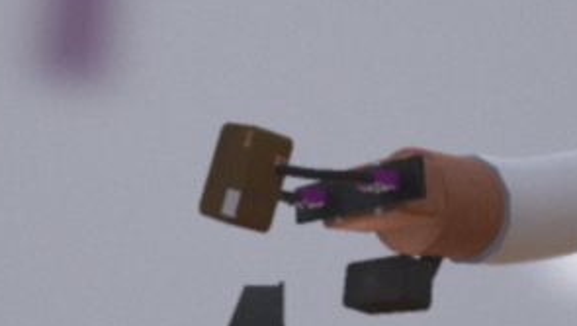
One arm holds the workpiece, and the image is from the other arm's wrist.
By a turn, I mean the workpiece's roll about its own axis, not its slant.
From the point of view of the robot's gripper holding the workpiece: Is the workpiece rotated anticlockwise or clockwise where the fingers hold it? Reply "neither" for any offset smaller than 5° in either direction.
Anticlockwise
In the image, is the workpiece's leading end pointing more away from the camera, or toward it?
Toward
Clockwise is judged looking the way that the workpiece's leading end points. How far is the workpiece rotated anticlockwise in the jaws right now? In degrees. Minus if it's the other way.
18
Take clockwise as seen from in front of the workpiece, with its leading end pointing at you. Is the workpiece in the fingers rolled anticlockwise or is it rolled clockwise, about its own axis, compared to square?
Clockwise
